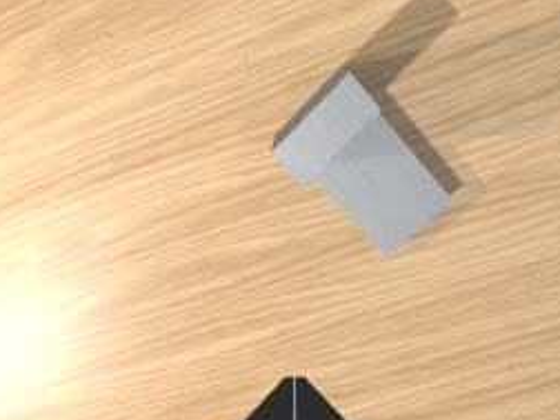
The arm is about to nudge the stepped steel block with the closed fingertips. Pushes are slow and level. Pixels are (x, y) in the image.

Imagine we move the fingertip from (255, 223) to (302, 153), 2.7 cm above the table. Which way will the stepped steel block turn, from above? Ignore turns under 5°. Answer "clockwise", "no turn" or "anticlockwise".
clockwise
